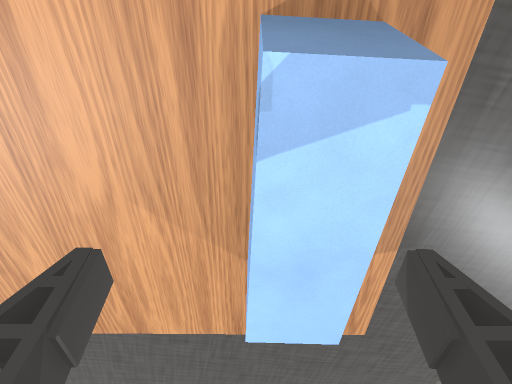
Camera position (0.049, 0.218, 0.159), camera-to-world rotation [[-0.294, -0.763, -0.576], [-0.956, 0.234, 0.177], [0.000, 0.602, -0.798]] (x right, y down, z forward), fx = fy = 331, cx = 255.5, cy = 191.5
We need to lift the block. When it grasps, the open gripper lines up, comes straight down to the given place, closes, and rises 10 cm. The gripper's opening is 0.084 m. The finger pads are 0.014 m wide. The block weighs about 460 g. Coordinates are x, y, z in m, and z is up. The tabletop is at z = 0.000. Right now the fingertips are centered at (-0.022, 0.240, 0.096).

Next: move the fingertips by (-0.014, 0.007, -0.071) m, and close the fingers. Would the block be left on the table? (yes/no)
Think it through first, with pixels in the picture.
Open fingertips: (164, 172) and (336, 173)
Their height above the table: 0.025 m
Way in: a finger hits the block at (361, 208).
Answer: yes
